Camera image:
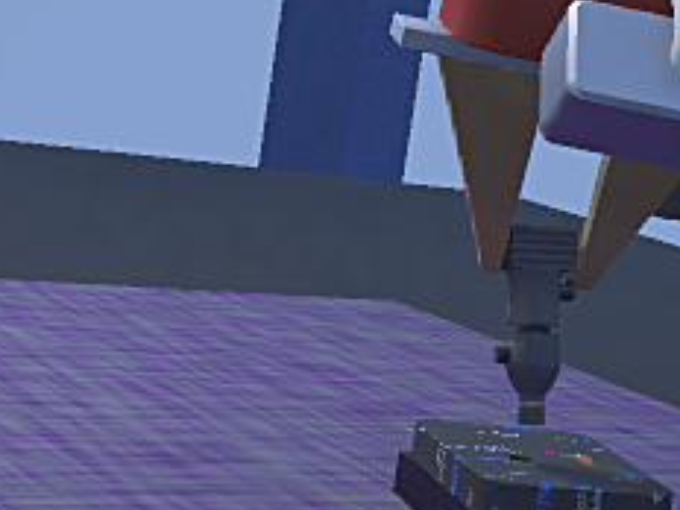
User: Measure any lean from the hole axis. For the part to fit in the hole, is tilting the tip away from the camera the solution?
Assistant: Yes

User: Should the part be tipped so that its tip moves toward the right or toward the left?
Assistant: Its tip should move toward the left.

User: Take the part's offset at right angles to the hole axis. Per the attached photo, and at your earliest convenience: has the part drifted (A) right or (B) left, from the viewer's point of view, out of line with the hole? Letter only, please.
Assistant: A
